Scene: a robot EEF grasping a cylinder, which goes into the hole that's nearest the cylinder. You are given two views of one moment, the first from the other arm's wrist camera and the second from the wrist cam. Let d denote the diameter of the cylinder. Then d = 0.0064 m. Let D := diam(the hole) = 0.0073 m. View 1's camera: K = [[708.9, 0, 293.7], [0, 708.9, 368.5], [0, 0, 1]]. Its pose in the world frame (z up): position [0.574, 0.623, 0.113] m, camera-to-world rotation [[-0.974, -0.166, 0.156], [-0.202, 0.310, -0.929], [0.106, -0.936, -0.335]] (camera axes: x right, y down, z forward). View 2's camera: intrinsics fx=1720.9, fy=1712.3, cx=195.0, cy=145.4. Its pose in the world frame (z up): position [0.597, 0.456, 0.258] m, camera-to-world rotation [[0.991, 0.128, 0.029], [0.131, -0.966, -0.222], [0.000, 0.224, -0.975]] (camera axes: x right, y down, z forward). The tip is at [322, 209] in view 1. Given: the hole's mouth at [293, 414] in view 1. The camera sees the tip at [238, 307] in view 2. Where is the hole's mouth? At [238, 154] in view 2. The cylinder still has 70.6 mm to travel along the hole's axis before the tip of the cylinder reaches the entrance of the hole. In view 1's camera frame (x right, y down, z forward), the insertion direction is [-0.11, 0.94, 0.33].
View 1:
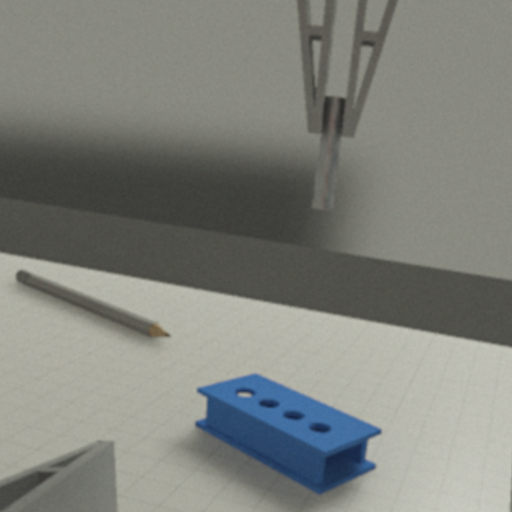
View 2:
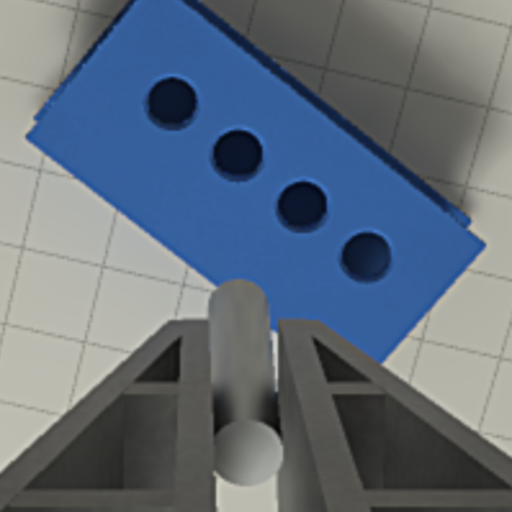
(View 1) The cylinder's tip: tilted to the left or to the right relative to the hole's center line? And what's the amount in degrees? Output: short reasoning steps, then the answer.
Tip at [322, 209]
30 mm back along its center line: [334, 107]
If it were straight, that would be at [334, 107]
The difference has a component of 0.4 px to the right
At about 3.33 px/mm, that's 0.4 / 3.33 = 0.1 mm
Its back end leans asin(0.1 / 30) = 0° that way
Final answer: 0°
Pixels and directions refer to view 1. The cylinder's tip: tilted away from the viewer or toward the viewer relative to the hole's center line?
Toward
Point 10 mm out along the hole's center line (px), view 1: [296, 388]
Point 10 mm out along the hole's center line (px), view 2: [239, 170]
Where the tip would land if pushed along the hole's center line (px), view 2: [226, 154]
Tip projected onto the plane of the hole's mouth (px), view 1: [298, 415]
